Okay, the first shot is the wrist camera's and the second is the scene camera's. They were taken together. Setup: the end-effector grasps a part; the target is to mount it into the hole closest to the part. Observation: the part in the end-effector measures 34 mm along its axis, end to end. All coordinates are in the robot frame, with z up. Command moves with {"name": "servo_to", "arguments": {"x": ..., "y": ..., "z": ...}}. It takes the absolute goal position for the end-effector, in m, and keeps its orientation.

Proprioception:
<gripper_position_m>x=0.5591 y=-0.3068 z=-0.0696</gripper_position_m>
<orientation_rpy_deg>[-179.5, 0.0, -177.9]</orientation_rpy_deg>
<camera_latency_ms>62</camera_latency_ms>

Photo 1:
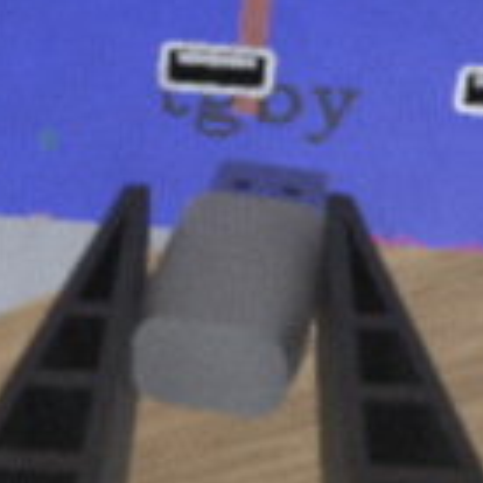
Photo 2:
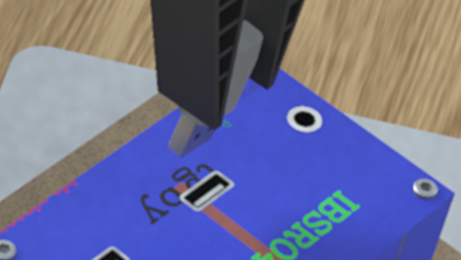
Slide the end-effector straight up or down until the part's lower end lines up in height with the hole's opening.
{"name": "servo_to", "arguments": {"x": 0.5591, "y": -0.3068, "z": -0.0897}}

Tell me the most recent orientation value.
[-179.5, 0.0, -177.9]
